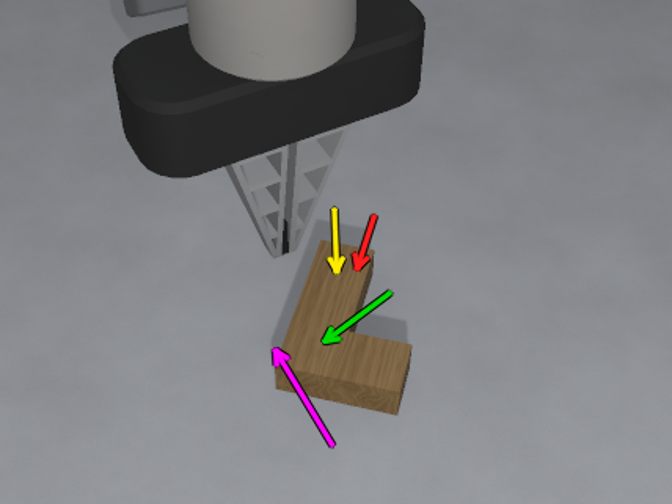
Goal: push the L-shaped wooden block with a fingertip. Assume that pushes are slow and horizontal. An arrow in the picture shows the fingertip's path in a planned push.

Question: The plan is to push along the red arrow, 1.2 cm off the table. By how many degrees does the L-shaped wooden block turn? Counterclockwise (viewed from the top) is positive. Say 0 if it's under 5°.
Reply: 0
